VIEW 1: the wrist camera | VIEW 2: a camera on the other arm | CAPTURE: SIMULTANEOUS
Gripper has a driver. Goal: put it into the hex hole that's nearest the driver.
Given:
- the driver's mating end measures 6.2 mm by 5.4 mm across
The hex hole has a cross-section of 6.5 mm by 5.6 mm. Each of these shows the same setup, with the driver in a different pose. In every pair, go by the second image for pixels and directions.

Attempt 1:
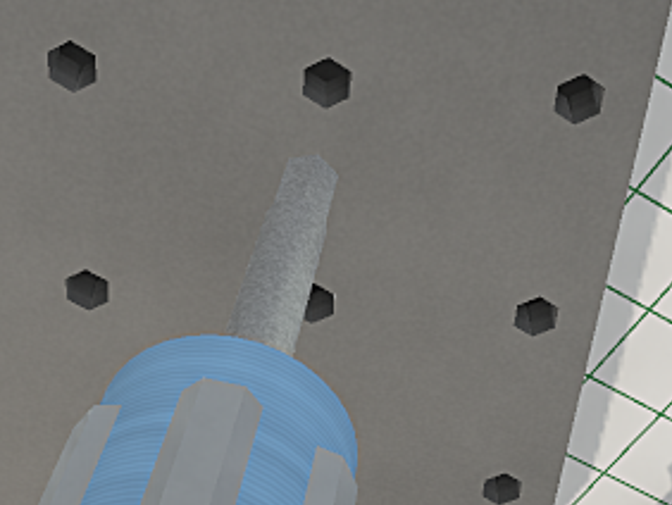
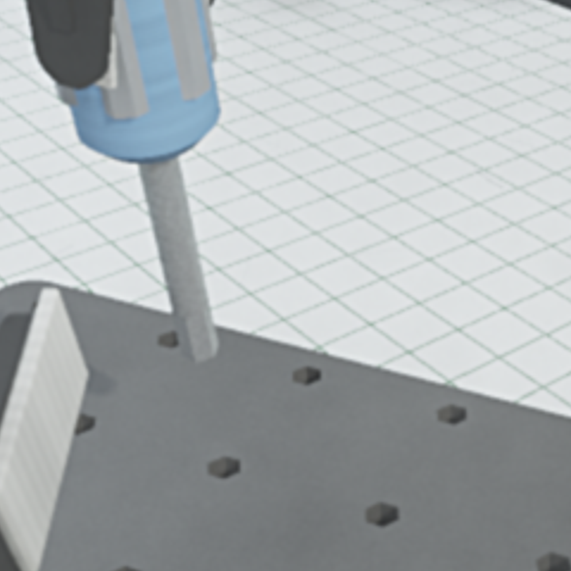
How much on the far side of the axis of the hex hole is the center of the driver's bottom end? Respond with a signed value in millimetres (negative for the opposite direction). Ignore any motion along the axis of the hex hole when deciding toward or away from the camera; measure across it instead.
-0.6
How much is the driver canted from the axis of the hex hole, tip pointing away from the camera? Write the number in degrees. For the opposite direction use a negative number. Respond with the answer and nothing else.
6
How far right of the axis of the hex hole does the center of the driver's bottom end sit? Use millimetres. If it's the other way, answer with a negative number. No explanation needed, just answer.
-1.7
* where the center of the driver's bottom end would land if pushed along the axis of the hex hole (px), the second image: [214, 470]

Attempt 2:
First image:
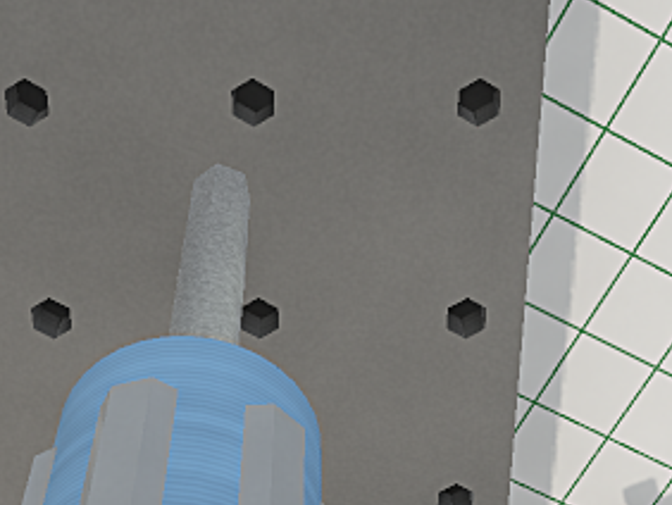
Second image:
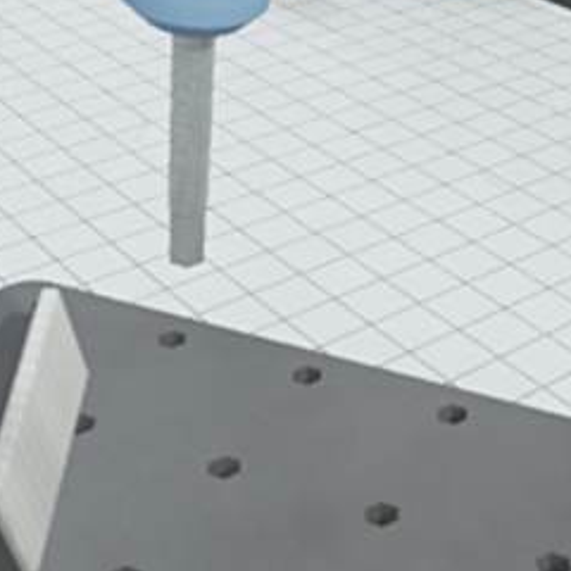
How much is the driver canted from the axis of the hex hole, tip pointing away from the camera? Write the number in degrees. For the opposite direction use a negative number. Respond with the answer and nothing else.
5
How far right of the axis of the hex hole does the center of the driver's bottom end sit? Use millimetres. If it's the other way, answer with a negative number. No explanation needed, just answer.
-2.3
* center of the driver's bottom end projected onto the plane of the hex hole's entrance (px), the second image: [211, 468]

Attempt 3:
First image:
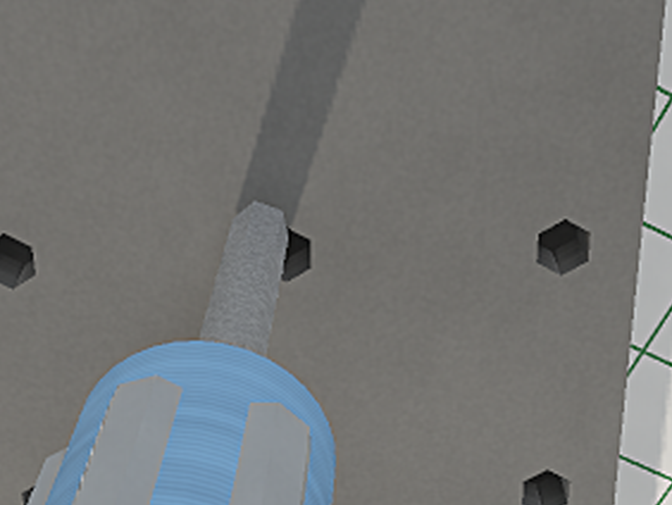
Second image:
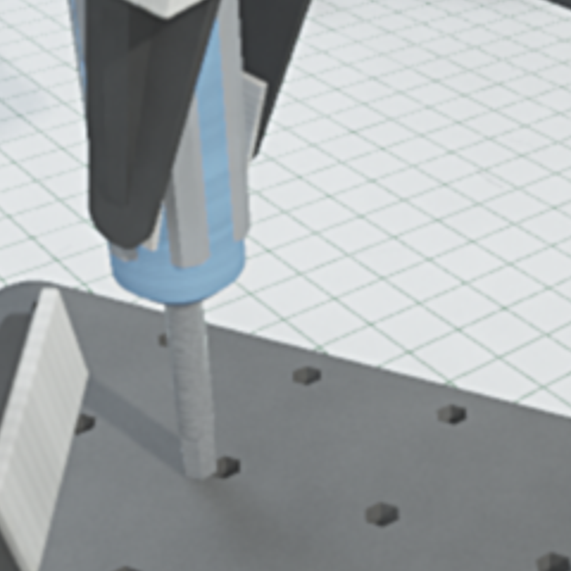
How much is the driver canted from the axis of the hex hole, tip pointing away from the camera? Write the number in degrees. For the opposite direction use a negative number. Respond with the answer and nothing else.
5
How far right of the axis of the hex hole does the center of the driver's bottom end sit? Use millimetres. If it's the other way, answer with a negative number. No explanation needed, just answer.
-4.1
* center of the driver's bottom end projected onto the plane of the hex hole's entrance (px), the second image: [200, 470]

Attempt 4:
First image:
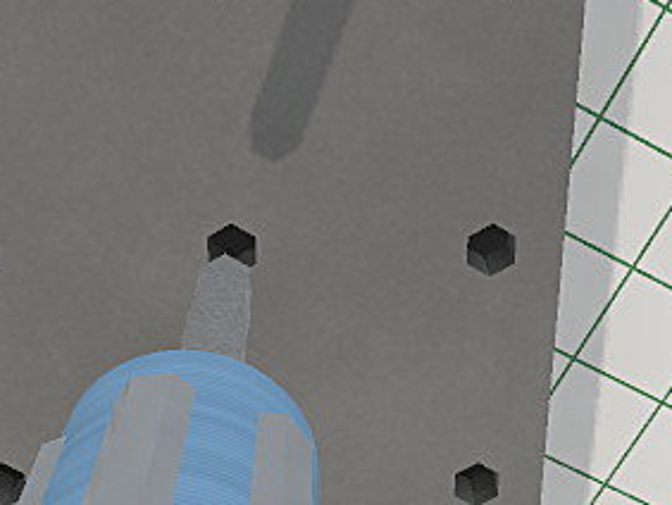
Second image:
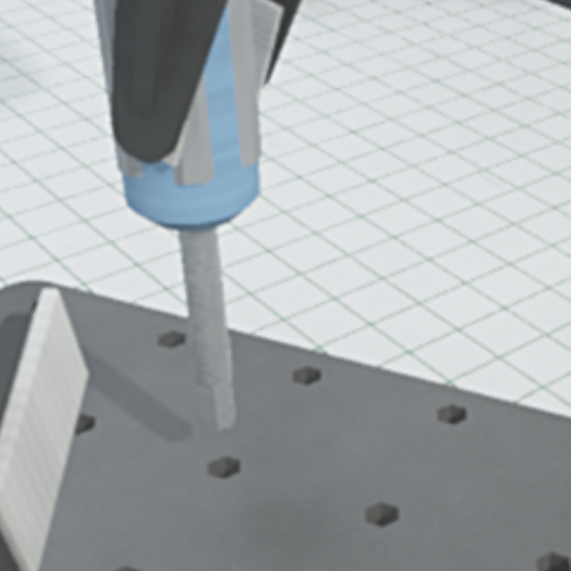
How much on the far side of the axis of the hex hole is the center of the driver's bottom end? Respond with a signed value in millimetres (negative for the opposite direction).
0.0
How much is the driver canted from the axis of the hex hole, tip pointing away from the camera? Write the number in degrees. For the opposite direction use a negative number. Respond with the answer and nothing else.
0
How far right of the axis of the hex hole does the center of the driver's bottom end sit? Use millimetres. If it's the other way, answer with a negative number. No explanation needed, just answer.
0.0
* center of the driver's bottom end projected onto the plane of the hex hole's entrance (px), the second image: [224, 467]

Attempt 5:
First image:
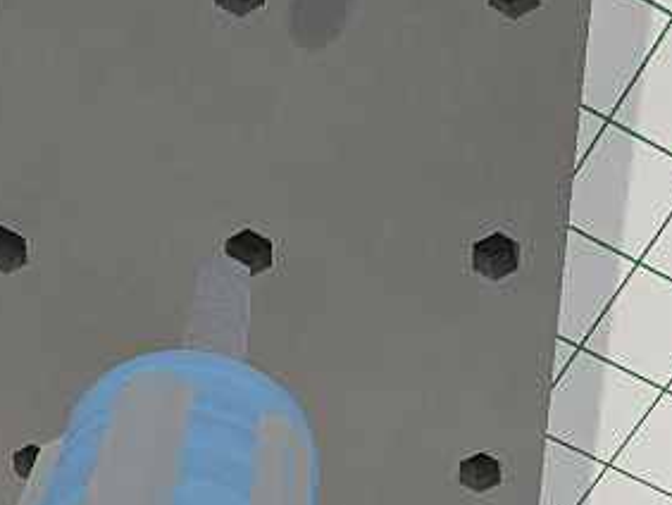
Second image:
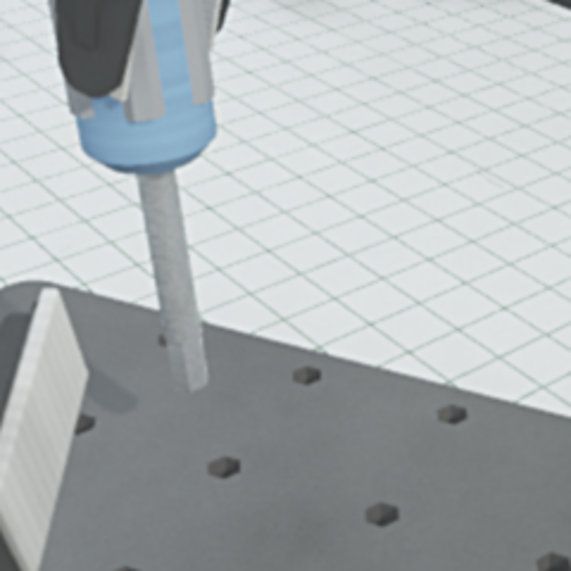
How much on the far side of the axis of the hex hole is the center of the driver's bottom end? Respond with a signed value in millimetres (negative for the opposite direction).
1.8
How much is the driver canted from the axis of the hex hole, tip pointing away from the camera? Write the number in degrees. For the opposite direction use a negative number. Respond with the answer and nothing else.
-4
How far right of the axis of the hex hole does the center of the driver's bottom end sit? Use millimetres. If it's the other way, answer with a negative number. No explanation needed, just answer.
-3.8
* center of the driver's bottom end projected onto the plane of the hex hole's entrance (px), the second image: [201, 463]
